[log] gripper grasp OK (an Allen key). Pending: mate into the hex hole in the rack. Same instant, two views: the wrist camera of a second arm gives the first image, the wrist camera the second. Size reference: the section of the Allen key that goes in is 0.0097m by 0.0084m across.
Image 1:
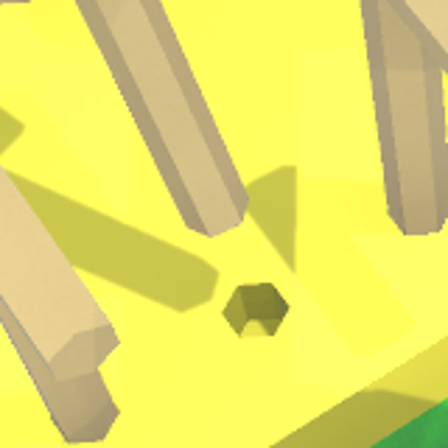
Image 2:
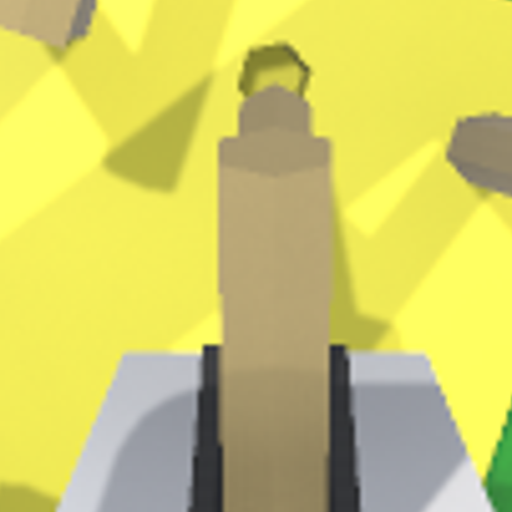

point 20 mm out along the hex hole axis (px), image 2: (290, 80)
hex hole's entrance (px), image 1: (255, 310)

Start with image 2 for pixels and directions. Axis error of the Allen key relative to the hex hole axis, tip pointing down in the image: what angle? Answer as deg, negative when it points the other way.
-19.1

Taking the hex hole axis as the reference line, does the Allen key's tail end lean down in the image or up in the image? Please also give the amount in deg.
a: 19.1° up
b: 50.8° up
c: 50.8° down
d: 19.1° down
d
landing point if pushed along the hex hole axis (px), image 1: (239, 285)
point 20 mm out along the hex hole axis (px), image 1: (236, 242)

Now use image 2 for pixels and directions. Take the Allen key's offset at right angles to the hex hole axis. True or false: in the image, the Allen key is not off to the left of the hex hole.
False
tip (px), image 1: (219, 215)
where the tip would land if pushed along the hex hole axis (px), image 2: (260, 114)

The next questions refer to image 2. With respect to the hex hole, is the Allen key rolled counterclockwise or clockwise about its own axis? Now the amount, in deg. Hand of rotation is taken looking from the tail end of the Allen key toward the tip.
counterclockwise, 19.4°
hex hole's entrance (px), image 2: (274, 78)
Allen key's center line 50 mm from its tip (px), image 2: (275, 312)
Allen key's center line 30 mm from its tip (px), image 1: (140, 48)

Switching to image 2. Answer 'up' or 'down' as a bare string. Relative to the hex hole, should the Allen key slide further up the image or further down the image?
up

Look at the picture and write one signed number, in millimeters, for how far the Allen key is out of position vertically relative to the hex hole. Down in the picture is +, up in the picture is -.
+5 mm
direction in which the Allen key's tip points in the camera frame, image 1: [0.24, 0.59, 0.77]

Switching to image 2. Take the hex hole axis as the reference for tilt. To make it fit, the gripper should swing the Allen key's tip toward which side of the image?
Left

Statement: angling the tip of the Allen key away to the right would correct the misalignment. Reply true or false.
false
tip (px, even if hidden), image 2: (275, 119)

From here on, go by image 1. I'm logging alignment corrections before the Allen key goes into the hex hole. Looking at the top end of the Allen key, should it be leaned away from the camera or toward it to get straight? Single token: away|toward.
toward
